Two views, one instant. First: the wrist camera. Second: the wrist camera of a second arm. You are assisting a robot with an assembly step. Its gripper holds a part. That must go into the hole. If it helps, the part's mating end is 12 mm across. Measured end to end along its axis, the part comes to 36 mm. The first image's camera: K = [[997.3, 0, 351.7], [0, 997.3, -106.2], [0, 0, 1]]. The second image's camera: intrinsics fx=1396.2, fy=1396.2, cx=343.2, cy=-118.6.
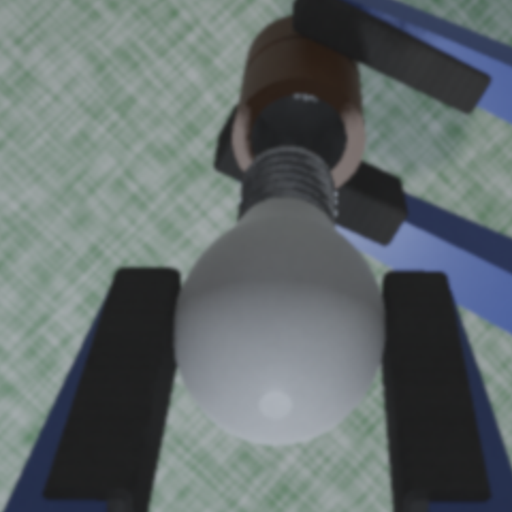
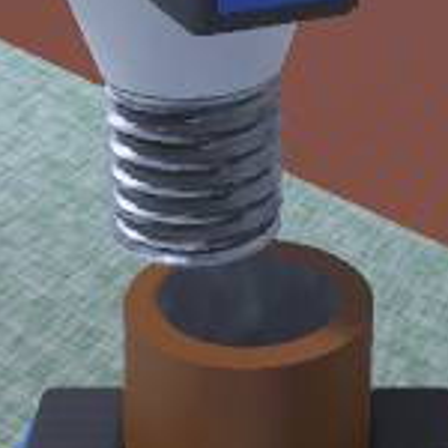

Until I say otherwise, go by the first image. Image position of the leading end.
[288, 185]
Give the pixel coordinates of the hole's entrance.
[299, 139]
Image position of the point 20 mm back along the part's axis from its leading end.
[282, 290]
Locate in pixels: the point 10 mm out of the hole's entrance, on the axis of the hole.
[297, 179]
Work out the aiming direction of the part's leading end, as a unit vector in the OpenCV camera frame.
[-0.03, -0.28, 0.96]
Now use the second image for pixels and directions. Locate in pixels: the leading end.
[196, 227]
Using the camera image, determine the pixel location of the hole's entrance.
[249, 297]
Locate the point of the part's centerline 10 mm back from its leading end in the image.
[192, 90]
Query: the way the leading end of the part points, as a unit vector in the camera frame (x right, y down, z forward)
[0.00, 0.97, 0.24]
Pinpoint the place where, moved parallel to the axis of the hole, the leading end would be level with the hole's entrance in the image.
[196, 301]
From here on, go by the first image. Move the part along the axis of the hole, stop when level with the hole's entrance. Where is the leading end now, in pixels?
[289, 162]
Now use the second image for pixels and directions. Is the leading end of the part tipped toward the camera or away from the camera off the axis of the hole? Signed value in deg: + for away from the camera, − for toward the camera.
1
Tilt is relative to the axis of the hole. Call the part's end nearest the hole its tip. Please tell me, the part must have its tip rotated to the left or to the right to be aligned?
To the left.
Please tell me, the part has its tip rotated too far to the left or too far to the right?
Too far to the right.
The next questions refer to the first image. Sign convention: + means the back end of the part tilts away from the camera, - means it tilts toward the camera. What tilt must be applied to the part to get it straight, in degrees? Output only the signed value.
-2
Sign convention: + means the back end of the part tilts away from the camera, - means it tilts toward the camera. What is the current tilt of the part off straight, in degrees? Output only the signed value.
+2
